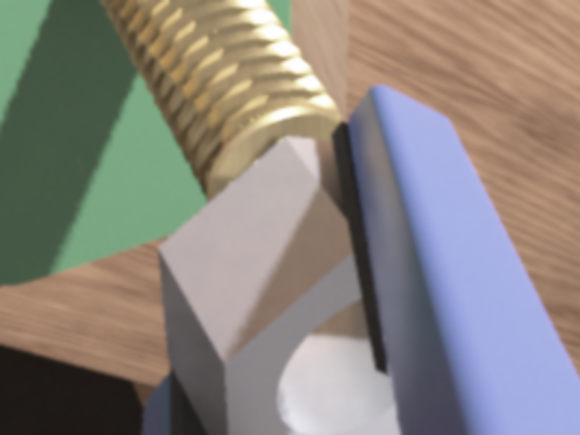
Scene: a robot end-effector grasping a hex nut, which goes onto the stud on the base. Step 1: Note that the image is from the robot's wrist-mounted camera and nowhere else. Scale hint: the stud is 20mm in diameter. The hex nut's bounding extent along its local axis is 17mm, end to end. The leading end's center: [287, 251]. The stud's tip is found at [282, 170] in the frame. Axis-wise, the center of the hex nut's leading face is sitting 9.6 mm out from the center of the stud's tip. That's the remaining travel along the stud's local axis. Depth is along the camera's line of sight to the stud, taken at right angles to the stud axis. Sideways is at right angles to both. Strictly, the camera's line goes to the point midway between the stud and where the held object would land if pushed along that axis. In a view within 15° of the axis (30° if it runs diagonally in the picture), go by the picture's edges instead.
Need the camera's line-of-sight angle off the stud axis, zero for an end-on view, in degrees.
53°
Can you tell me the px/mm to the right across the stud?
8.3
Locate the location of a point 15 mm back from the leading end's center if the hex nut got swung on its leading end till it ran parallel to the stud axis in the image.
[346, 355]
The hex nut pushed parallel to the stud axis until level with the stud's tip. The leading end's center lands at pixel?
[254, 192]
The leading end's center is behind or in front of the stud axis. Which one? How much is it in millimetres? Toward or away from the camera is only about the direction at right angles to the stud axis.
behind, 1 mm
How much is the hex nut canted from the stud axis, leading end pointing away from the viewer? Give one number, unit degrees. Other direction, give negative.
1
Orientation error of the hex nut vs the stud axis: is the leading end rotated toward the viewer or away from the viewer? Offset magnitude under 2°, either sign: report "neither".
neither
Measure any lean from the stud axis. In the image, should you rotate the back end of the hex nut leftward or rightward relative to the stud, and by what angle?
Leftward, 4°
